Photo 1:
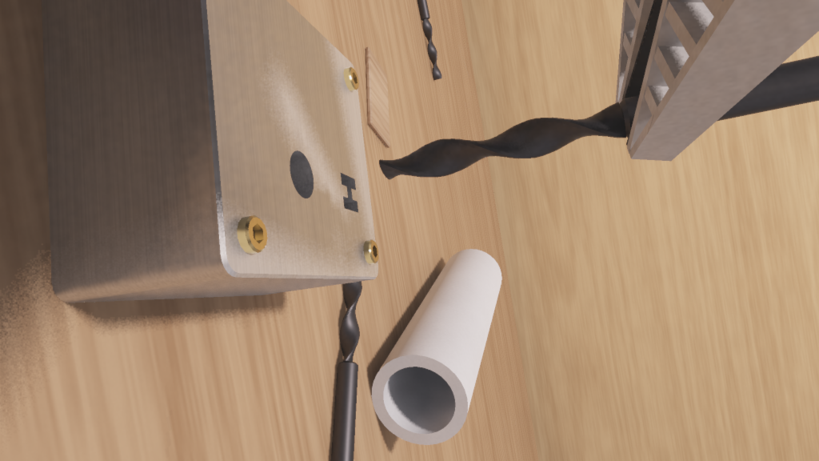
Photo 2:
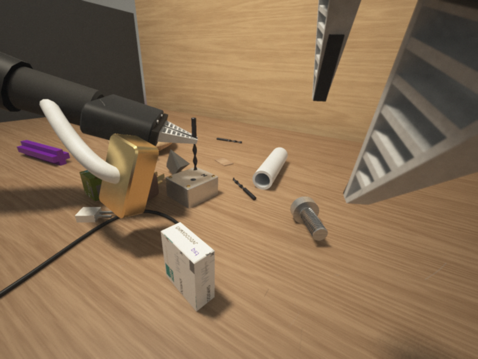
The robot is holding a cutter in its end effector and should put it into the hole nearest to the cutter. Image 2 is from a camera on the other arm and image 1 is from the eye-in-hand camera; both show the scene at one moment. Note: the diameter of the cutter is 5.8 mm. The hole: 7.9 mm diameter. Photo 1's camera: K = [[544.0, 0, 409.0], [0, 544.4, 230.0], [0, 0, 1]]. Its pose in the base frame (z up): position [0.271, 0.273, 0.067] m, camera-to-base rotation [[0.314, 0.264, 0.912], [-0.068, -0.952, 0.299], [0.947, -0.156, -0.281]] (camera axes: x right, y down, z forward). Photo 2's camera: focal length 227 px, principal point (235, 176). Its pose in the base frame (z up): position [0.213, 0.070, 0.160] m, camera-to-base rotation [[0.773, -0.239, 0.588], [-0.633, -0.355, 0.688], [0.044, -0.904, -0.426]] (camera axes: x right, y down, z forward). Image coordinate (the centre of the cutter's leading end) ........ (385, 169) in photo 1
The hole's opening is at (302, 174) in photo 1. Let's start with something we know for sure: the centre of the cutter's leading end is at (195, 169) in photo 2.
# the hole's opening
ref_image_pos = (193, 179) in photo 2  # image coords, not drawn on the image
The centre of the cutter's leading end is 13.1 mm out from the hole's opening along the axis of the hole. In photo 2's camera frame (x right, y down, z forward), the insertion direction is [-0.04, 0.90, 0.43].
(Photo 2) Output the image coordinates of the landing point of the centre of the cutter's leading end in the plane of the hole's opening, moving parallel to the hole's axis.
(195, 179)

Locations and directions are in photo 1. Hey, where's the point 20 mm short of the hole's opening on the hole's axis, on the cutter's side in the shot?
(418, 150)

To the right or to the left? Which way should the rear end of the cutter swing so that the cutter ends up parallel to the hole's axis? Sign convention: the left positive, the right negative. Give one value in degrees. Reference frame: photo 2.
+0.1

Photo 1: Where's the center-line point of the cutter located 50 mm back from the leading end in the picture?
(725, 97)

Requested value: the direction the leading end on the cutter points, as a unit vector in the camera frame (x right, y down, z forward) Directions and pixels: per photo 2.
[-0.04, 0.91, 0.41]

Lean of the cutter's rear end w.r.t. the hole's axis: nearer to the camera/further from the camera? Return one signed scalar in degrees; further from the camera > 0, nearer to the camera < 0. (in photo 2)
+1.1

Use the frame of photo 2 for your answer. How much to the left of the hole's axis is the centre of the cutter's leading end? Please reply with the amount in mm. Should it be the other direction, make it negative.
-3

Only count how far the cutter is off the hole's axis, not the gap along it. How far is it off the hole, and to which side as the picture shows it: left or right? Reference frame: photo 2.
3 mm to the right

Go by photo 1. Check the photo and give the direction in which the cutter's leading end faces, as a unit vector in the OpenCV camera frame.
[-0.95, 0.17, 0.27]

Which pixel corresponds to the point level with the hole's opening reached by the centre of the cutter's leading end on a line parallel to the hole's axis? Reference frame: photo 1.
(312, 184)

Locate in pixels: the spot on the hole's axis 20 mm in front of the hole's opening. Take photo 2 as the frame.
(192, 165)

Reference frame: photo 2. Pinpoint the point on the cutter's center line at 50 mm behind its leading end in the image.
(194, 131)

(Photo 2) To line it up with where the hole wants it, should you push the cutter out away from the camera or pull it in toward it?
Pull in

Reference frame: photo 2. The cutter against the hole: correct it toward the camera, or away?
toward the camera

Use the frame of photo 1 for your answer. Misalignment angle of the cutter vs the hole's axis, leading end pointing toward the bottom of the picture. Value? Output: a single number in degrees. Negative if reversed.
+0.6

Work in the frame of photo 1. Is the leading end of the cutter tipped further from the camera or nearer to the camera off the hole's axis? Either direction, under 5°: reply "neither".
neither
